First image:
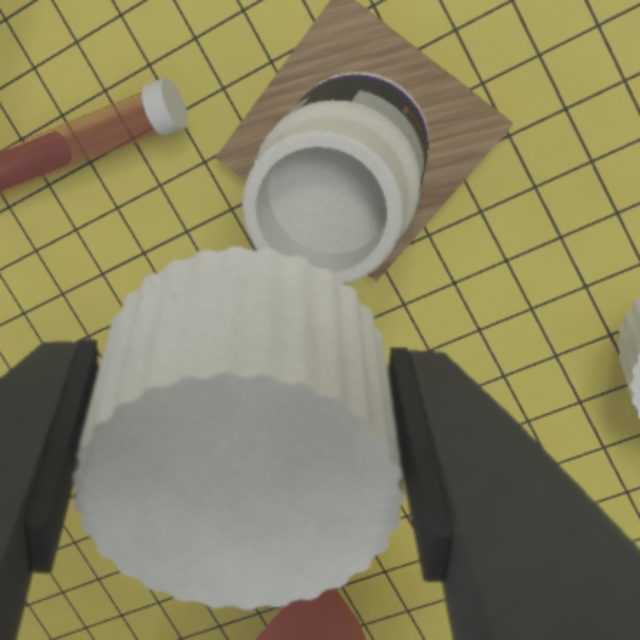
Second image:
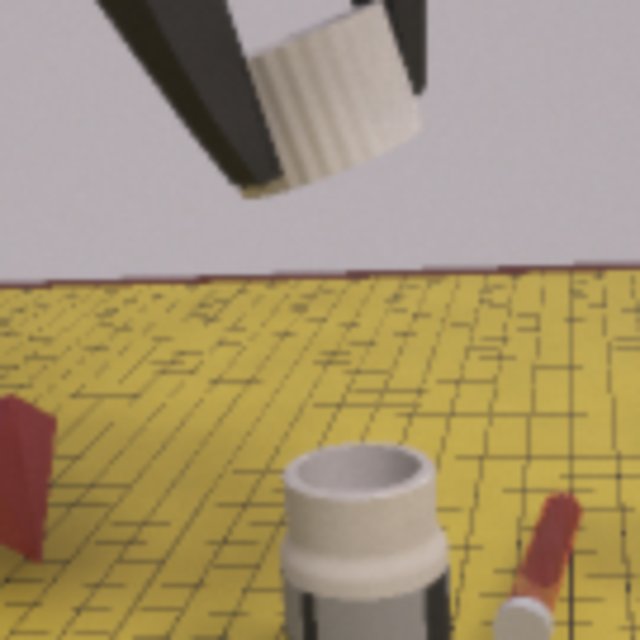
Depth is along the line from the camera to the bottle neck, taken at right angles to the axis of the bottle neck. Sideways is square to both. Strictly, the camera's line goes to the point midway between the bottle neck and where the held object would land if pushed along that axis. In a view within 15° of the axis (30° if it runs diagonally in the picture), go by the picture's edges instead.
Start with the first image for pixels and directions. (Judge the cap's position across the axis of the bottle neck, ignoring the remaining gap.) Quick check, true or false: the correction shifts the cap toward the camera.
True

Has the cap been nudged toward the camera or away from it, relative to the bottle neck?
Away from it

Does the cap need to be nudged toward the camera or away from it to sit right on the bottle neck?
Toward it

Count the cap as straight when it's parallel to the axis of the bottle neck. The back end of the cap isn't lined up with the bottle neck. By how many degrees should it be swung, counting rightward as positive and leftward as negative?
-15°

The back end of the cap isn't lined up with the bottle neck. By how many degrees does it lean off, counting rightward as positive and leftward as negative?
+15°

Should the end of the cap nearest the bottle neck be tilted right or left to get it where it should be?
right

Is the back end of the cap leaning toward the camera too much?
No

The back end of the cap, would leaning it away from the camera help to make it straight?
No

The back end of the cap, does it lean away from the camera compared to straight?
Yes
